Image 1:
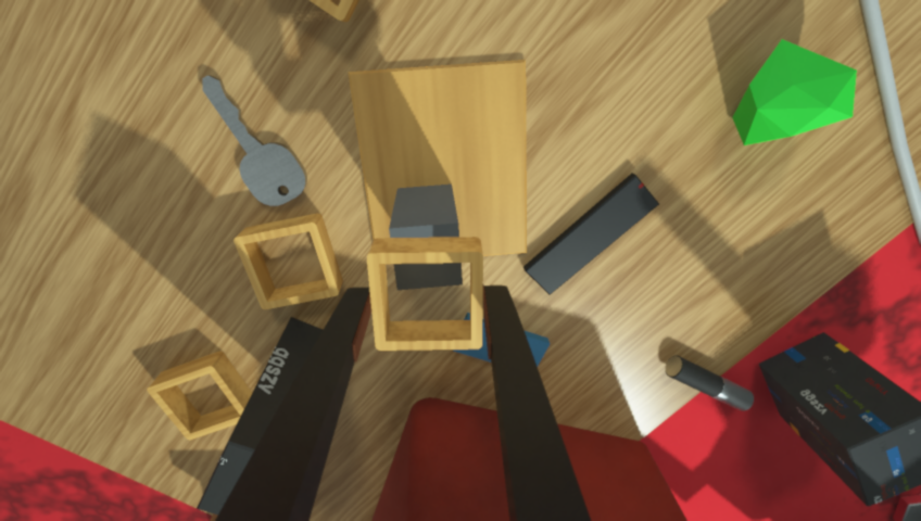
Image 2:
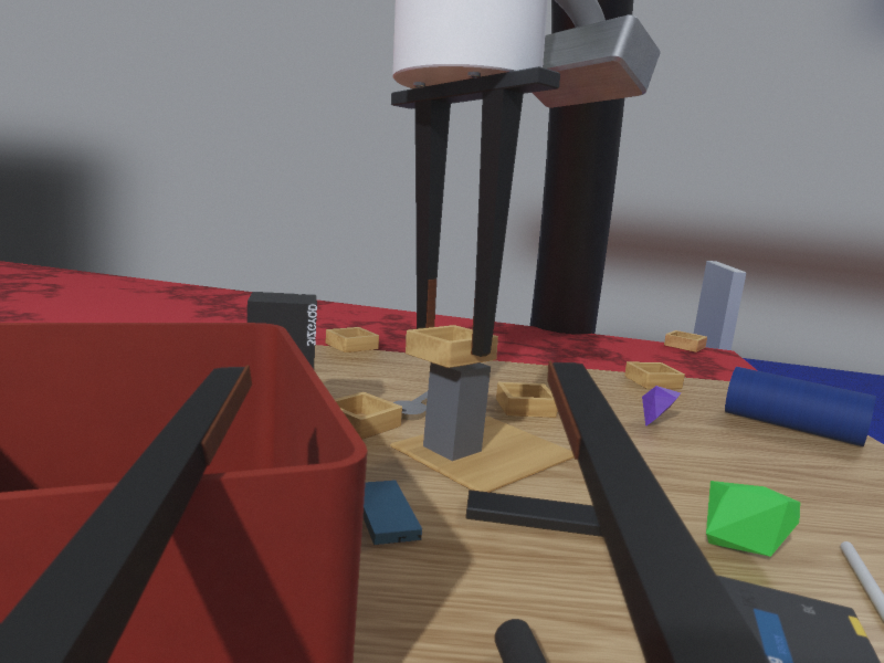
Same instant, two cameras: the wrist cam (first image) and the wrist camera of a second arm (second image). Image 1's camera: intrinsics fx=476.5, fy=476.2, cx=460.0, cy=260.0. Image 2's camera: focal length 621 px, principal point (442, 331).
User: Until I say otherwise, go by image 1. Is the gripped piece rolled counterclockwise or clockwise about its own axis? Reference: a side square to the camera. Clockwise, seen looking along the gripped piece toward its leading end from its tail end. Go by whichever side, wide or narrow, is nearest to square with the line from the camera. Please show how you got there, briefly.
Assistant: Across its leading end, its midline runs from (376, 285) to (480, 284)
Square to the camera, that would run from (376, 280) to (480, 289)
So it's rolled about 7° counterclockwise
Answer: counterclockwise
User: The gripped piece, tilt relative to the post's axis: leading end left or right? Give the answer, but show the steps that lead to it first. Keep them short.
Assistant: Leading end at (428, 285)
10 mm back along its center line: (427, 301)
If it were straight, that would be at (428, 301)
The difference has a component of 1.7 px left
At about 3.64 px/mm, that's 1.7 / 3.64 = 0.5 mm
Its tail end leans asin(0.5 / 10) = 3° that way, so its leading end points right
Answer: right
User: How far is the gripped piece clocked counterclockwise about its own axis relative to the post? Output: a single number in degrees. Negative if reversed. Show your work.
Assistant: Across its leading end, its midline runs from (376, 285) to (480, 284)
Matched to the post, that would run from (377, 288) to (480, 281)
So it's rolled about 3° clockwise
Answer: -3
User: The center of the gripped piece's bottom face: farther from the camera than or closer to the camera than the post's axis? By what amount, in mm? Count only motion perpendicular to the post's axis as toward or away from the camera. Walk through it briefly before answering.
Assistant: Image 1: leading end at (428, 285), post at (427, 257)
Image 2: leading end at (450, 356), post at (460, 363)
Let g be the gap along the axis, d the offset away from image 1's camera, and s the offset to the right in image 1
s ≈ 0.5 mm
In image 1 it looks 8.1 mm out along the axis: 0.4 g + 0.92 d = 8.1
In image 2 it looks 2.7 mm out along the axis: 0.96 g - 0.18 d - 0.2 s = 2.7
Solving: g = 4.2 mm, d = 7.0 mm
Answer: 7.0 mm farther
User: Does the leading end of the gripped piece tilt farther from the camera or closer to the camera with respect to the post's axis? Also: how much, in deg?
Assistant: 1° closer
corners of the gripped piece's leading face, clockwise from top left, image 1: (372, 237), (481, 236), (480, 328), (380, 329)
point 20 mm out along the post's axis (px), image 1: (426, 288)
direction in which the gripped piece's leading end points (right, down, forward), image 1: [-0.02, -0.42, 0.91]
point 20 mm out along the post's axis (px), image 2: (464, 321)
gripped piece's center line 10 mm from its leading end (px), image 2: (452, 335)
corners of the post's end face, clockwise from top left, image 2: (430, 360), (460, 355), (491, 366), (461, 372)
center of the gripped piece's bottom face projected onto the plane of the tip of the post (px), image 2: (449, 365)
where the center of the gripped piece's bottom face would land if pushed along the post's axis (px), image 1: (428, 278)
